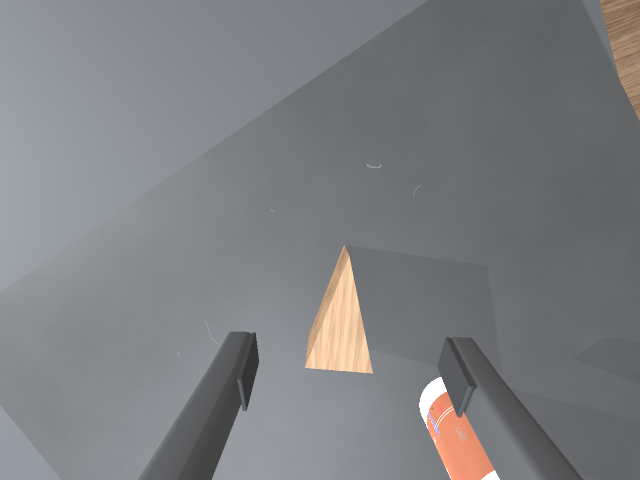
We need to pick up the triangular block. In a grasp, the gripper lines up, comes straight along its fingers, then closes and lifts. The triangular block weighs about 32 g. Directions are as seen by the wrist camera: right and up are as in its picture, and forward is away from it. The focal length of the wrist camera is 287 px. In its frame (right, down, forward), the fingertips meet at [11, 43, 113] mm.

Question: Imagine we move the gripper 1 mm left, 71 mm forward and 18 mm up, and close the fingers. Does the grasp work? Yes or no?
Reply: Yes
